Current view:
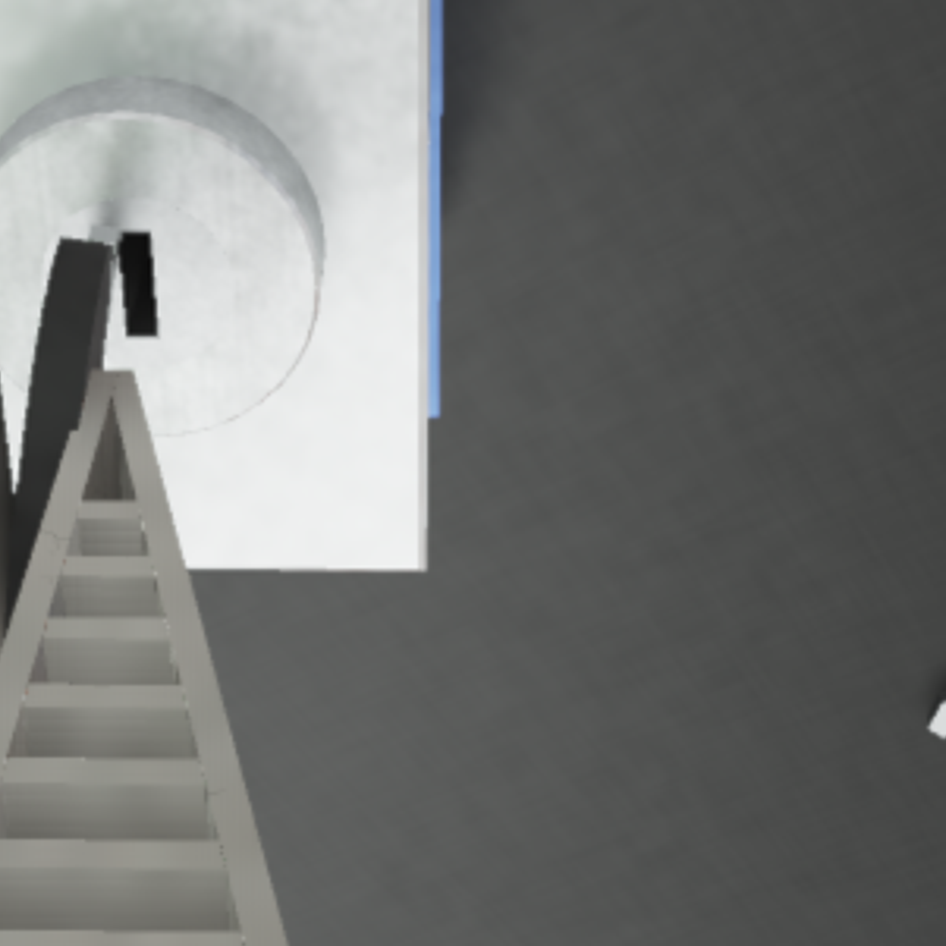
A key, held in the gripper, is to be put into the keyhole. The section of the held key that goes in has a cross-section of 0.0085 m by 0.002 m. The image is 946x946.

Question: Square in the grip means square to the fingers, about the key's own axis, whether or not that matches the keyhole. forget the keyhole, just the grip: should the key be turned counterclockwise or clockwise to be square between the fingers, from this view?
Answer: counterclockwise
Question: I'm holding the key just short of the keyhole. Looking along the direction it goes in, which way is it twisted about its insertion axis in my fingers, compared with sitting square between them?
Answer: Clockwise
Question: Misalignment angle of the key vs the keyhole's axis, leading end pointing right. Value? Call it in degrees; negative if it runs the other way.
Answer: -1.7
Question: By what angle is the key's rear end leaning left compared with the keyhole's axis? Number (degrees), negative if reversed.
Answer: -1.7
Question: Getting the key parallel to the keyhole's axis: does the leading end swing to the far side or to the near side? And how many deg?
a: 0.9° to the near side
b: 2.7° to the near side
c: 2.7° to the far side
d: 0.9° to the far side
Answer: b
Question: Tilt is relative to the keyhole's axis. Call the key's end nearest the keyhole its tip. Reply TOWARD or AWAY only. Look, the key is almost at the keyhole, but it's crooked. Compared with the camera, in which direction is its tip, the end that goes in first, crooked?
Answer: AWAY
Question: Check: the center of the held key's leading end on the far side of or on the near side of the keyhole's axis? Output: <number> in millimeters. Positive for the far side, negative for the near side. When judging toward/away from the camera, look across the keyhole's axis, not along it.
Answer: -2.8
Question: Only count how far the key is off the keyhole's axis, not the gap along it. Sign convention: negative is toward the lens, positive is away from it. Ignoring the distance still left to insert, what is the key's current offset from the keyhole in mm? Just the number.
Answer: -2.8
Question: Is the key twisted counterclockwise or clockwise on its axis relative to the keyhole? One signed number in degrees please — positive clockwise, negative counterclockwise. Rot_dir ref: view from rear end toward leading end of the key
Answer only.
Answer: 9.7
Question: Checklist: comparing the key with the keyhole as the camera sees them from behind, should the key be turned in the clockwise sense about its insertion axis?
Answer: No
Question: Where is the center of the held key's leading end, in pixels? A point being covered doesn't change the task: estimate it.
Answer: (106, 243)
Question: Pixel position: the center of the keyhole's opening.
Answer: (138, 284)
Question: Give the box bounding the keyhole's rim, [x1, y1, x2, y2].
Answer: [116, 230, 159, 337]
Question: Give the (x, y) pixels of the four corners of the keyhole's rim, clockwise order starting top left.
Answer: (116, 230), (151, 230), (159, 337), (126, 337)
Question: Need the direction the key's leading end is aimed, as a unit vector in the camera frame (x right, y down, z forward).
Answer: [-0.04, -0.55, 0.83]
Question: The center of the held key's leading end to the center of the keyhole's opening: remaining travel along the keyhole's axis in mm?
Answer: 0.2 mm
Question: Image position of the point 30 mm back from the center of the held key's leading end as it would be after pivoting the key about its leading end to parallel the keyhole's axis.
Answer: (43, 458)
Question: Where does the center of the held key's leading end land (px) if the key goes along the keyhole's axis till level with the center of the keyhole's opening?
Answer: (106, 241)
